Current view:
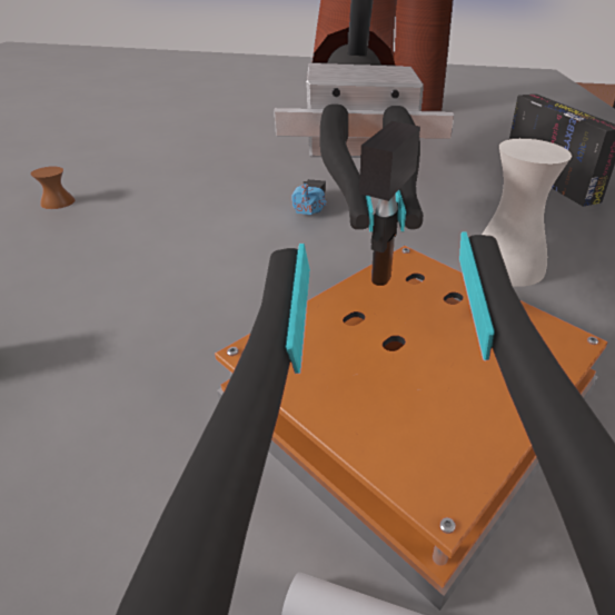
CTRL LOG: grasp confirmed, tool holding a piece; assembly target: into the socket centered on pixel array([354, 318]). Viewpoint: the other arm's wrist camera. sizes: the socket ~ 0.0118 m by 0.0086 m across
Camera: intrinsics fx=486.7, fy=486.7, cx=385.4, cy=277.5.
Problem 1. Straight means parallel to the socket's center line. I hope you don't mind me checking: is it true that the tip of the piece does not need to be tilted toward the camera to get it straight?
No
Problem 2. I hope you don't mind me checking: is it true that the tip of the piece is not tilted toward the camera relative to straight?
Yes
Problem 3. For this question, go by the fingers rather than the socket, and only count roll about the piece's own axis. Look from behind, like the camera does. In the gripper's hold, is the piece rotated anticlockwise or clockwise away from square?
It's rotated clockwise by 28 degrees.
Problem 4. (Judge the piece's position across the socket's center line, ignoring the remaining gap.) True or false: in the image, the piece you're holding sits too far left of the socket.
False
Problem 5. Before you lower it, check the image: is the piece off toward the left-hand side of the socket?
No
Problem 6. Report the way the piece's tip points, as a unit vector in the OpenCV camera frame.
[-0.07, 0.80, 0.59]
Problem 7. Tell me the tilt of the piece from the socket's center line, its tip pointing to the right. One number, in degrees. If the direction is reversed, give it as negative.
-1
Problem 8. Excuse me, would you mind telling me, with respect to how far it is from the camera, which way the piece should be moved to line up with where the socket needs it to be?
Farther from the camera
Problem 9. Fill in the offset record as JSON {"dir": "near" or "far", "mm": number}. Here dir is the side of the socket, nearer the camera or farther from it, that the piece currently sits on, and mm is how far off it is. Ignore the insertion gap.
{"dir": "near", "mm": 4}
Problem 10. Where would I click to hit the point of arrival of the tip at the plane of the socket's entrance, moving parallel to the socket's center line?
(378, 325)
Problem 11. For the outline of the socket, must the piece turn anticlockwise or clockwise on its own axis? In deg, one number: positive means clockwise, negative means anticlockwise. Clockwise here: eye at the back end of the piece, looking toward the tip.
19
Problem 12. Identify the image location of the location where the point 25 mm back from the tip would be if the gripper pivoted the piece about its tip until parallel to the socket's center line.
(384, 229)
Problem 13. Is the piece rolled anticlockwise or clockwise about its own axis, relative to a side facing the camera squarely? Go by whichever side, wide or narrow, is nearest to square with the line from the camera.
clockwise
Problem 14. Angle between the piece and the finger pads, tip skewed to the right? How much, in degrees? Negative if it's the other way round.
-1
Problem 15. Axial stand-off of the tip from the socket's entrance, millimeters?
26 mm
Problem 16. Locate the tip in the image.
(381, 279)
